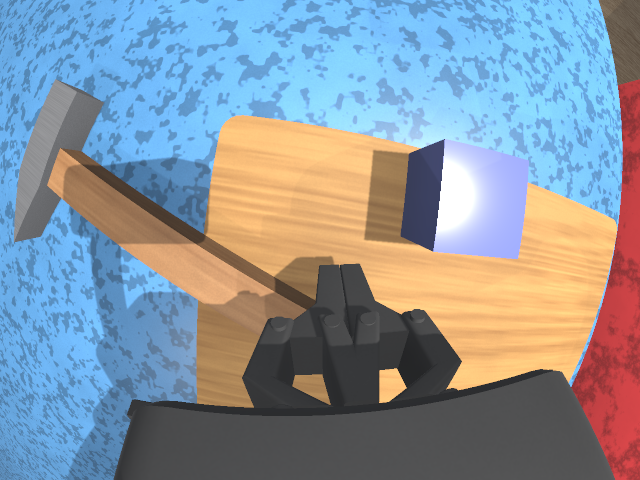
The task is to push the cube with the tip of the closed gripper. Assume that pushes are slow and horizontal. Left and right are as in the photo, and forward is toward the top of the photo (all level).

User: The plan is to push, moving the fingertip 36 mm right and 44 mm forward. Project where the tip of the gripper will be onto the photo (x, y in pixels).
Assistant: (430, 173)

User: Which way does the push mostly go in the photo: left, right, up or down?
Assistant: up

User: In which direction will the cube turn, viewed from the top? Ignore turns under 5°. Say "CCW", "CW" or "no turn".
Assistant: CW

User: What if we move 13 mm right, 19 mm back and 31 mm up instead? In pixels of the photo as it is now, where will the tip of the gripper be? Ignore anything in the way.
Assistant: (386, 367)

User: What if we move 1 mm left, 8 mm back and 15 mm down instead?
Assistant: (333, 291)
